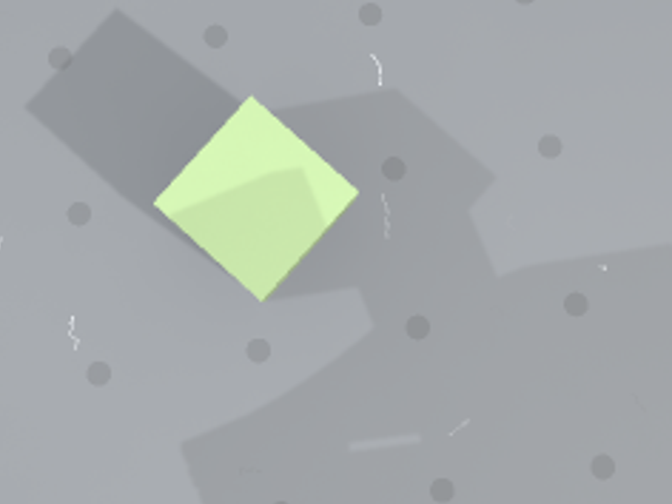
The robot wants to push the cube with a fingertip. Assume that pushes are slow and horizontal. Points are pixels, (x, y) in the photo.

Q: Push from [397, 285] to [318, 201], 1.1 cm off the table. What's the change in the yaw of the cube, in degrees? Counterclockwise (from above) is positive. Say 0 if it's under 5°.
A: 35
